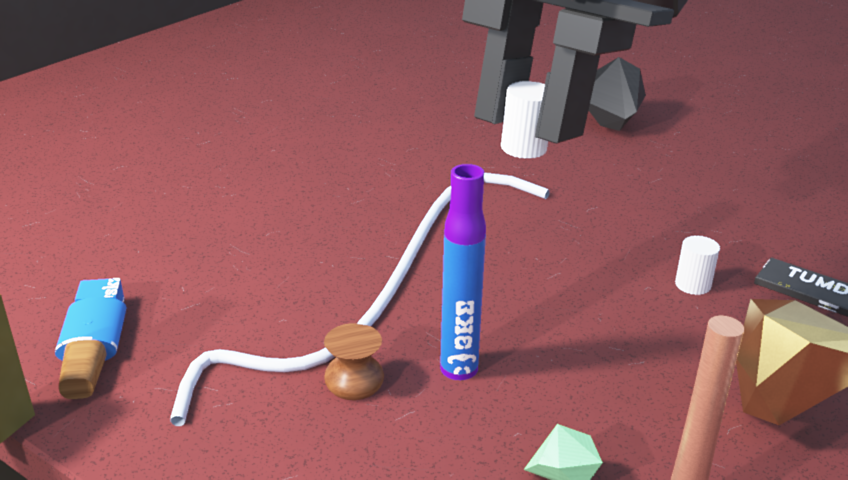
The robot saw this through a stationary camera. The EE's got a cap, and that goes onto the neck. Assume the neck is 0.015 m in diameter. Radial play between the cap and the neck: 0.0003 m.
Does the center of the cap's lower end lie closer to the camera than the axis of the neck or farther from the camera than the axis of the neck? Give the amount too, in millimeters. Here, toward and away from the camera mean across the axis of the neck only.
6.3 mm farther
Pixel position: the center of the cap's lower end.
[524, 147]
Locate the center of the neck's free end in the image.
[467, 171]
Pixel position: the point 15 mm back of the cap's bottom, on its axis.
[527, 117]
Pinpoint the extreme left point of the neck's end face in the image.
[451, 170]
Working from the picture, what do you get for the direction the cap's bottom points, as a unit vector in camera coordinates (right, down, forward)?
[-0.05, 0.83, 0.55]
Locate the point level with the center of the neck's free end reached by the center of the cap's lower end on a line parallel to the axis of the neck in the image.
[522, 168]
